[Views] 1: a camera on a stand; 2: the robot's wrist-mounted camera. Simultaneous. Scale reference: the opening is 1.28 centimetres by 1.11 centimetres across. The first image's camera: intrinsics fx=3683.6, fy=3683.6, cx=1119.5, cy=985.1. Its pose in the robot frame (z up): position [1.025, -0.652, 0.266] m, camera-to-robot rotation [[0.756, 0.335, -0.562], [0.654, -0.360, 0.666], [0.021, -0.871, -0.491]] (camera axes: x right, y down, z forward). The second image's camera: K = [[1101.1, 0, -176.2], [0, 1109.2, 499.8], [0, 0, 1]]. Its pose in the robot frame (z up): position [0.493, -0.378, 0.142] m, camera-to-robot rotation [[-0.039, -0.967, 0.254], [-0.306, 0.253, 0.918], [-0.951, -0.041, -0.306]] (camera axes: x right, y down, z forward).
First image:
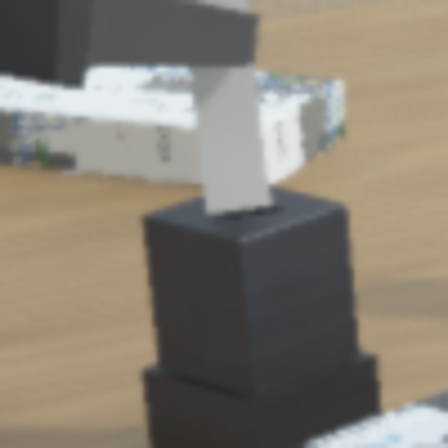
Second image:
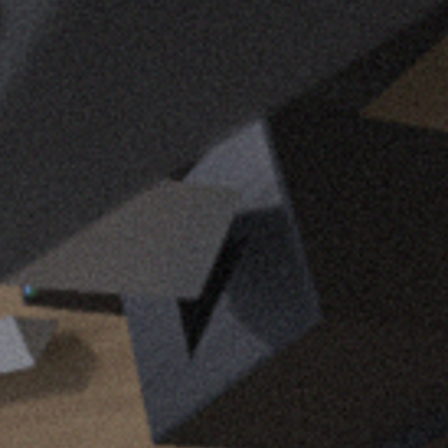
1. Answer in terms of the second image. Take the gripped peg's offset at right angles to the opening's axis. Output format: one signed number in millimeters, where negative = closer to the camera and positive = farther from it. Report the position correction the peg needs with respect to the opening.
2

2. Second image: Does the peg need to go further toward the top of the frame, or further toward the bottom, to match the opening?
Further toward the bottom

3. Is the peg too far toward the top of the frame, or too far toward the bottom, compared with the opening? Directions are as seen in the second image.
Too far toward the top

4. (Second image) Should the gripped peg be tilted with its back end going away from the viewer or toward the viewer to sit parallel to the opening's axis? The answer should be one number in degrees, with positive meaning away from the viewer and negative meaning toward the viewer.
1

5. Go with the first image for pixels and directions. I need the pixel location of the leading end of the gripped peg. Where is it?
[234, 204]

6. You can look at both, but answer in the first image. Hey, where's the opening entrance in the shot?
[244, 208]

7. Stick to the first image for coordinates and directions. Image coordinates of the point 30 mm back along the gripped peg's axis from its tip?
[211, 18]

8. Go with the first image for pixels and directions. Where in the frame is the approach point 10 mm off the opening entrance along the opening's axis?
[238, 148]

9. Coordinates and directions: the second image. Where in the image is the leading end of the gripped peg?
[203, 230]

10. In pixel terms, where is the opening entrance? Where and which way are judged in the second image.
[200, 281]

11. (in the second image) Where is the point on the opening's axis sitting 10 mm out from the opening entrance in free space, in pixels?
[106, 270]

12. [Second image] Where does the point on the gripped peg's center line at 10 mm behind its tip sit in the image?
[107, 221]

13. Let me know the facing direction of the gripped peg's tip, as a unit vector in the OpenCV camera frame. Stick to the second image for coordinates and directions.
[0.95, 0.00, 0.31]

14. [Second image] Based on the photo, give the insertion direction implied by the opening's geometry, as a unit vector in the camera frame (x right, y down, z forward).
[0.95, 0.04, 0.31]

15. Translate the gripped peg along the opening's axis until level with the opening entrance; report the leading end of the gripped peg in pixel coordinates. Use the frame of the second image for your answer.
[223, 233]

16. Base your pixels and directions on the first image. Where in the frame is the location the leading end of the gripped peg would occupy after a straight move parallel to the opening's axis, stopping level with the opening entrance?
[235, 217]

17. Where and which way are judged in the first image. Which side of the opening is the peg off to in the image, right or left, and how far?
Left, 2 mm

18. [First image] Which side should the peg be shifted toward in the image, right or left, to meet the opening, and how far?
Right, 2 mm

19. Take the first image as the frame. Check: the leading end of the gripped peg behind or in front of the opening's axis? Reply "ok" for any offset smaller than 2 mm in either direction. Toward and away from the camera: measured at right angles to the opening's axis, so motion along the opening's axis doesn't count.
In front

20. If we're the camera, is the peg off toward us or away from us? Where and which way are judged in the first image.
toward us
